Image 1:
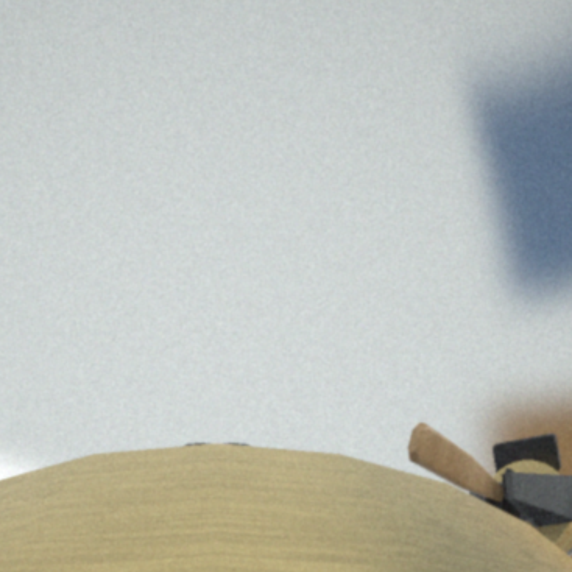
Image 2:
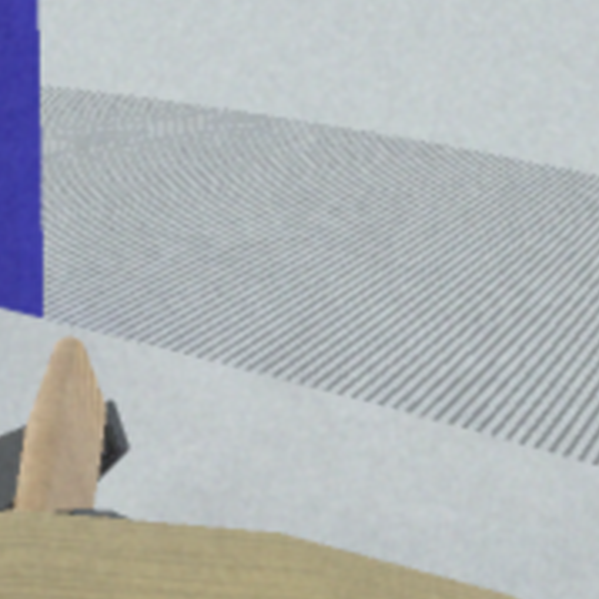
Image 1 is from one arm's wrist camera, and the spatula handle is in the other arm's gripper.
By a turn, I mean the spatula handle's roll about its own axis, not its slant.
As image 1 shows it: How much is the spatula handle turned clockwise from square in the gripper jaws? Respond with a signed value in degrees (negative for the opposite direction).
20.2
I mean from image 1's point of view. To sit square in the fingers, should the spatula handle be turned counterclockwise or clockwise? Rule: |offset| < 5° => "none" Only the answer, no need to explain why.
Counterclockwise
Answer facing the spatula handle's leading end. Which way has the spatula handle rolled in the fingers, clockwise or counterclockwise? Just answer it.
Clockwise
